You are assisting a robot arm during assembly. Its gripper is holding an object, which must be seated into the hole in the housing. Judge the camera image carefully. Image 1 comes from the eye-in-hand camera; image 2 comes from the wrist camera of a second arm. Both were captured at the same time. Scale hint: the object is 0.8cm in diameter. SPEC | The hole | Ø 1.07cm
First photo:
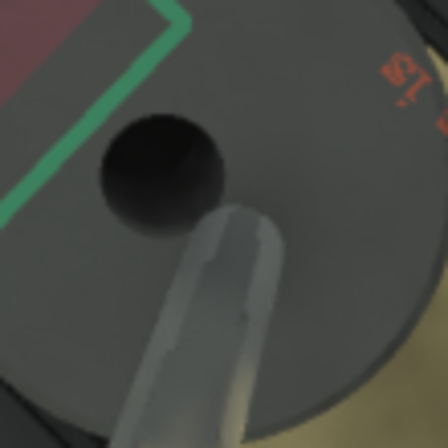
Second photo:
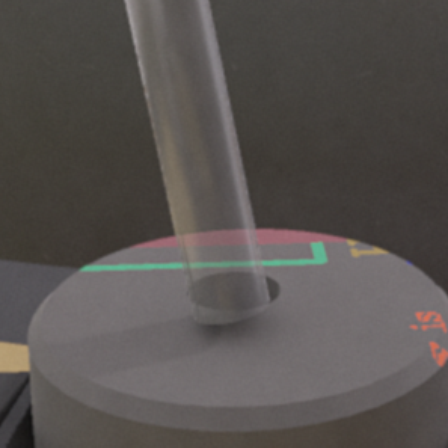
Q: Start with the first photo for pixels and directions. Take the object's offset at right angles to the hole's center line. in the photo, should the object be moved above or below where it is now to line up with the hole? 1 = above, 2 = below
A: 1

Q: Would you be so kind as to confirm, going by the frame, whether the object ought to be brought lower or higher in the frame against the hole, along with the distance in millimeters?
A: Higher, 6 mm

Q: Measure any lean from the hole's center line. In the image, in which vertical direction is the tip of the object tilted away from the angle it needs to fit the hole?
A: Up

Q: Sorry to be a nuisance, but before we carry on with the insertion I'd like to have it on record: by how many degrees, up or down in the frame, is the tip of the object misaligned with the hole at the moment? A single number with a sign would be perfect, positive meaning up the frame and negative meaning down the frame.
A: +4.1°

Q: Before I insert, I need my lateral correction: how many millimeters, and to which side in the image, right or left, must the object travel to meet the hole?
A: 6 mm, left

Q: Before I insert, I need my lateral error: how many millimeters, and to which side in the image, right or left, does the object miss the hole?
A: 6 mm, right

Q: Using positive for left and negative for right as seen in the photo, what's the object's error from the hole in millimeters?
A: -6 mm

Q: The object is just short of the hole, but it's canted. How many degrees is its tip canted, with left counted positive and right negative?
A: -10.2°

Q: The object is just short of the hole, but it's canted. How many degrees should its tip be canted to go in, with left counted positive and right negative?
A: +10.2°

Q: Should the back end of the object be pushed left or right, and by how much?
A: Right, 10.2°
